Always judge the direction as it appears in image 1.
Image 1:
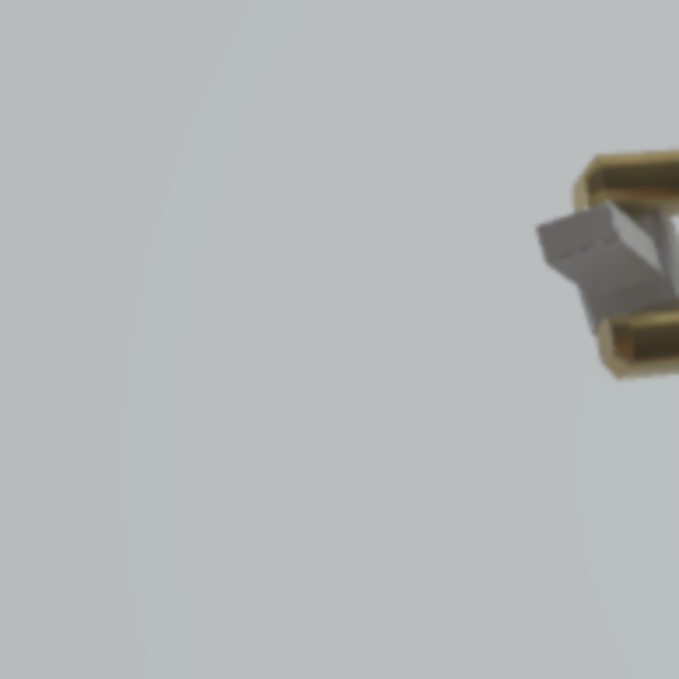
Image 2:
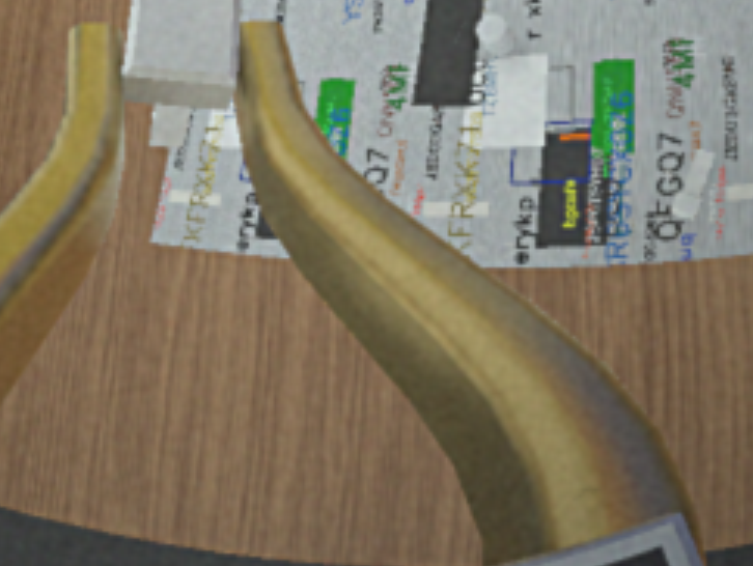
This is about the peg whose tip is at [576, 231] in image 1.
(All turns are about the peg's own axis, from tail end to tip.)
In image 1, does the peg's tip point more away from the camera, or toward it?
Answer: Toward
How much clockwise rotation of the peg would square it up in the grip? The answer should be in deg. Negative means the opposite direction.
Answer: 7
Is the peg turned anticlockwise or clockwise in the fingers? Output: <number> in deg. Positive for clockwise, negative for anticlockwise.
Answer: -7
